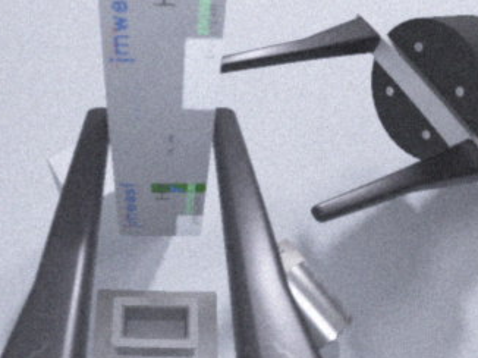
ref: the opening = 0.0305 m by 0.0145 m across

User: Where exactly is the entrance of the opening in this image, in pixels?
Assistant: [155, 322]

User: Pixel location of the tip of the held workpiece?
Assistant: [160, 223]

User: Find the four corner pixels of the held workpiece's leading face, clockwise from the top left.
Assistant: [121, 211], [199, 211], [200, 236], [119, 235]

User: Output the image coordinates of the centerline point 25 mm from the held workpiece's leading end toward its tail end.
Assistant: [160, 172]

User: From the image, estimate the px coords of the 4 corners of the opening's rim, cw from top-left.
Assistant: [124, 307], [187, 308], [187, 337], [122, 335]

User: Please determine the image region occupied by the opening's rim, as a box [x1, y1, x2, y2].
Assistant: [122, 307, 187, 337]

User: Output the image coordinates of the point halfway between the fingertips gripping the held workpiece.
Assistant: [161, 114]

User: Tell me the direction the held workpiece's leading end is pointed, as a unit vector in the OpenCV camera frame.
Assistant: [-0.01, 0.72, 0.69]

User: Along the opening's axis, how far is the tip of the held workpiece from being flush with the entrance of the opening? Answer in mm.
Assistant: Can't tell exactly from nearly end-on: about 78 to 103 mm. A look from the side would help.

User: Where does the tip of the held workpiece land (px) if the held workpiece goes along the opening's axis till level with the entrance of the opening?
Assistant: [160, 300]

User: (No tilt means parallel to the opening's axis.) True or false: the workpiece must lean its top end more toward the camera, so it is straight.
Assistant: True

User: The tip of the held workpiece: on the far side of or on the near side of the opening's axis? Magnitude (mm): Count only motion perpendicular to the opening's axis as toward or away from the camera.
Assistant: Far side, 11.0 mm

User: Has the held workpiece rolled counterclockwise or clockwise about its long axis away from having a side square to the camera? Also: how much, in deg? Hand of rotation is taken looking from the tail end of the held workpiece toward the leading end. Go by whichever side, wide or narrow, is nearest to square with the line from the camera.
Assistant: 0 deg

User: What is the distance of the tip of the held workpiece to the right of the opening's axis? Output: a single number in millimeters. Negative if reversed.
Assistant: 2.7

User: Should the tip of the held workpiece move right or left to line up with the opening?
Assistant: Left
